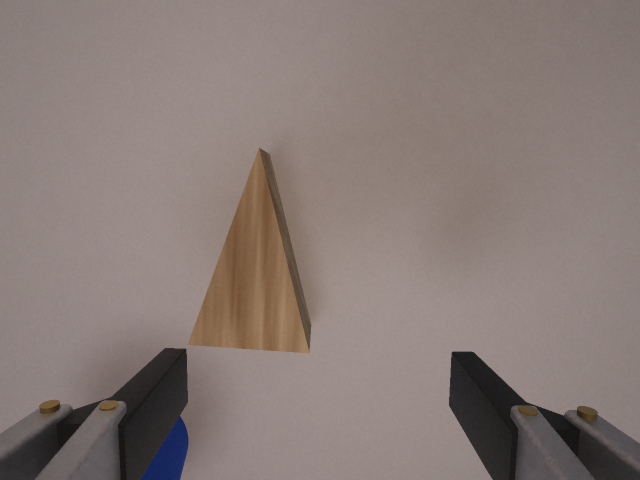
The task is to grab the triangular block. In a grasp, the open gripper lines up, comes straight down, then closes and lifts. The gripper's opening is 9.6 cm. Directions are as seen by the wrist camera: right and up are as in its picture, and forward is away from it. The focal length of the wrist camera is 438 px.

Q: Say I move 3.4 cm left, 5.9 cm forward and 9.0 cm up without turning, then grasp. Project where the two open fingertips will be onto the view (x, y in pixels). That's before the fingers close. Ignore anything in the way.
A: (154, 159) and (346, 161)

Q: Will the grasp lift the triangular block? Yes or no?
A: Yes

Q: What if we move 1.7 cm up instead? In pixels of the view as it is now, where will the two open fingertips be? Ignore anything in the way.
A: (187, 329) and (450, 332)

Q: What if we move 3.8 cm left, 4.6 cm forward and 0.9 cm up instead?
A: (135, 327) and (339, 329)
